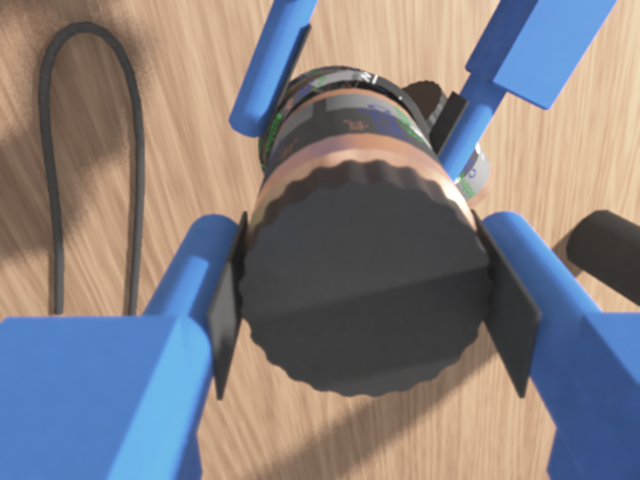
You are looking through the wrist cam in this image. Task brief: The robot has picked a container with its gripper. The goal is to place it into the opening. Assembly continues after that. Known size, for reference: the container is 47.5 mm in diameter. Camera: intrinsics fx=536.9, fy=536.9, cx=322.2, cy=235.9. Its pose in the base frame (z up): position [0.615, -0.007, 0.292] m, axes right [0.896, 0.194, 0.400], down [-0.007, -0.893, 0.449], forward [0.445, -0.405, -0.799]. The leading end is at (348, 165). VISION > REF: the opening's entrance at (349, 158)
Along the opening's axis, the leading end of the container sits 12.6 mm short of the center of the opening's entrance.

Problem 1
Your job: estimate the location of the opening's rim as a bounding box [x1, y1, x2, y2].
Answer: [274, 79, 422, 230]

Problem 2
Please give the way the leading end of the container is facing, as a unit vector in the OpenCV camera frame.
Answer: [0.00, -0.43, 0.90]

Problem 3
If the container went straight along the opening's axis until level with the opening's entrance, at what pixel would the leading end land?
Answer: (340, 158)

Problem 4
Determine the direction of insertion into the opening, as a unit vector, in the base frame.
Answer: [0.29, -0.14, -0.95]

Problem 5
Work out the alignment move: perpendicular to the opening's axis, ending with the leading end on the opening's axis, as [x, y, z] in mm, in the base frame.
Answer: [2.9, 0.6, 0.8]

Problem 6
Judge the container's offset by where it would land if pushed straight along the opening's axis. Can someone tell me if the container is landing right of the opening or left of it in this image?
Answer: It's landing left of it.

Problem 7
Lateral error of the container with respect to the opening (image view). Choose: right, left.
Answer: Left

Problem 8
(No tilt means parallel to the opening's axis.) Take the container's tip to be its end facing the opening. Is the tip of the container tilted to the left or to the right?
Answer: The tip is tilted to the right.

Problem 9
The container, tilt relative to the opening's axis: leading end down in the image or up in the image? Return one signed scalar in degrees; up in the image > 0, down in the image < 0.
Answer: +8

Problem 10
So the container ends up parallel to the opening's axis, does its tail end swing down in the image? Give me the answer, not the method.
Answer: No

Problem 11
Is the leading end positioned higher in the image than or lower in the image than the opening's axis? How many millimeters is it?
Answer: 0 mm
